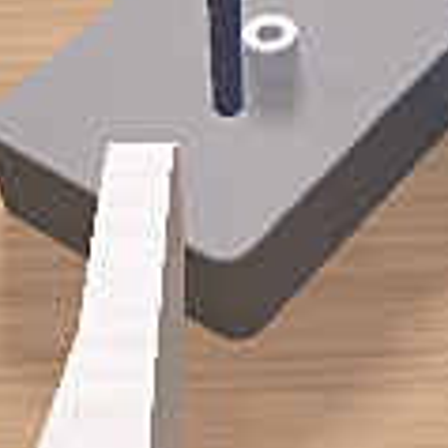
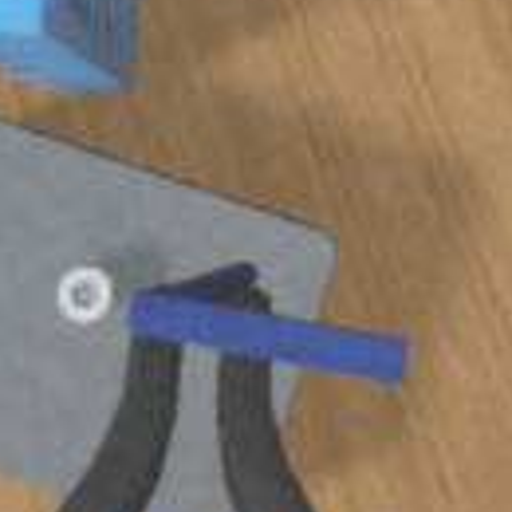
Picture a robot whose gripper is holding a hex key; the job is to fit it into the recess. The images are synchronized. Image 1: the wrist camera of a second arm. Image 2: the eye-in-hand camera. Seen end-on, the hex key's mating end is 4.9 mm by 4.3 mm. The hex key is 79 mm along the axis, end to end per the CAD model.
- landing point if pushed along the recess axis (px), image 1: [234, 154]
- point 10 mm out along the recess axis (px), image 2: [74, 300]
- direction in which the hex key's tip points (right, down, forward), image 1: [0.01, 0.71, 0.70]
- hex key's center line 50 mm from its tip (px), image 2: [198, 296]
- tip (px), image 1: [228, 108]
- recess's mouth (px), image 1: [269, 32]
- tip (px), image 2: [246, 274]
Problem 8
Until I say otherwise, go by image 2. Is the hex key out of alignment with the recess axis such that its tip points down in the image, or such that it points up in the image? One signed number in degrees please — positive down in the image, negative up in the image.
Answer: 2
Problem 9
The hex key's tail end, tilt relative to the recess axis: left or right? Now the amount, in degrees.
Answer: left, 6°
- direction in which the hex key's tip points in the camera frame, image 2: [0.10, 0.20, 0.98]
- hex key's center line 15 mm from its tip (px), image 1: [225, 33]
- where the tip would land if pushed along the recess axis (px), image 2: [247, 269]
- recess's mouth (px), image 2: [84, 294]
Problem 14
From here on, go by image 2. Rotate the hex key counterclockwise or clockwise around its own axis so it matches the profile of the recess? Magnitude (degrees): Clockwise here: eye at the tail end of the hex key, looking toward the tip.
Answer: Unclear from this view: probably between 20° clockwise and 15° counterclockwise. I'd look again from closer, or from another side.
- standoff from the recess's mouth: 0.0105 m
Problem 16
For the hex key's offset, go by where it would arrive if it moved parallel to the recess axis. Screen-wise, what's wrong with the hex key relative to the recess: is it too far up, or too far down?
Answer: It's too far up on the screen.
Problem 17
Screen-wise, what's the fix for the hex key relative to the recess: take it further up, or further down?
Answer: Take it further down on the screen.
